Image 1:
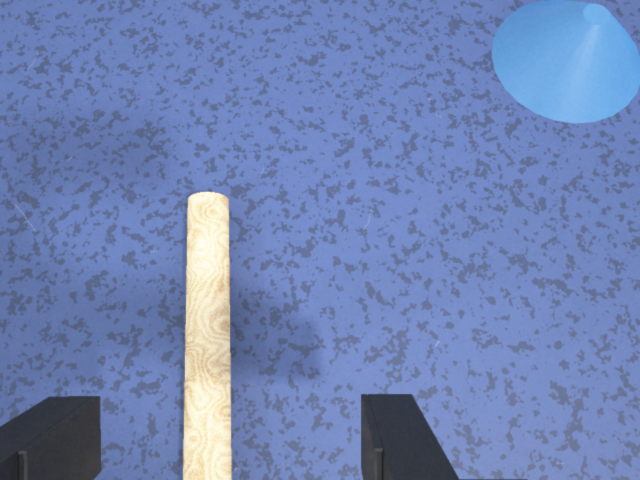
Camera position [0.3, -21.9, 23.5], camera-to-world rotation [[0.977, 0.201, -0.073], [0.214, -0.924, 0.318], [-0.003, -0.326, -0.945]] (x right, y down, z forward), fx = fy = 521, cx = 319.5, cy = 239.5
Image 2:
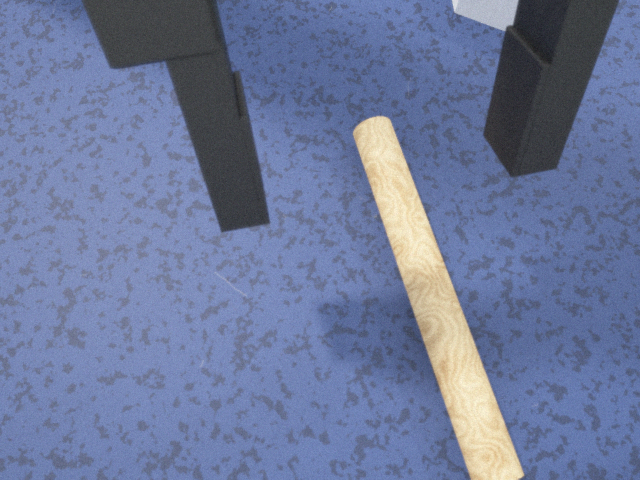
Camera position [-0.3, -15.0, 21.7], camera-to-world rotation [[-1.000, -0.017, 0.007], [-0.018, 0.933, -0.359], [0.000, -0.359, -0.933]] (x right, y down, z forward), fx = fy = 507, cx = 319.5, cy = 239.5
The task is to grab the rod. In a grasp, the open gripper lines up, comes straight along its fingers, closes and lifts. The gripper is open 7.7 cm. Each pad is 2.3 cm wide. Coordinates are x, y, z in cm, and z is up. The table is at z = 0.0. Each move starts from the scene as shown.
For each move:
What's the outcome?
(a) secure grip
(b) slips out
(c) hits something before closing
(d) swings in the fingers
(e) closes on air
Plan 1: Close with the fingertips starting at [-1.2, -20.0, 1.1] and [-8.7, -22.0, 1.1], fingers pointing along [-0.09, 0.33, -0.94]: a
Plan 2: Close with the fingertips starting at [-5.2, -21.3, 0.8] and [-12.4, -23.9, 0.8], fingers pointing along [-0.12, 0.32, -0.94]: c
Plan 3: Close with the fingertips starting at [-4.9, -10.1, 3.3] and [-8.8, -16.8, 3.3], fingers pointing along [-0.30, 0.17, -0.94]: e
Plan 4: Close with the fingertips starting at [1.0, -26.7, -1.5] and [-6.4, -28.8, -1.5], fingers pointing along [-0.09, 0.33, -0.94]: c
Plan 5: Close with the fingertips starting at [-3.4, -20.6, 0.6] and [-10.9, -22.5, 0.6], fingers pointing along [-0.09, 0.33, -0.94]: a
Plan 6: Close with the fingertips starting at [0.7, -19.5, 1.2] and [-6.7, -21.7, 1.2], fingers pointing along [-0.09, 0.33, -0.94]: a
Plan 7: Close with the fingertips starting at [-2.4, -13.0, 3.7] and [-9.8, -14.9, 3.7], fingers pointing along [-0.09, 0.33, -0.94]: e
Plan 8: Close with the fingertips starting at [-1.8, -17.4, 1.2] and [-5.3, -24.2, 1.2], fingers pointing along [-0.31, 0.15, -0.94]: c
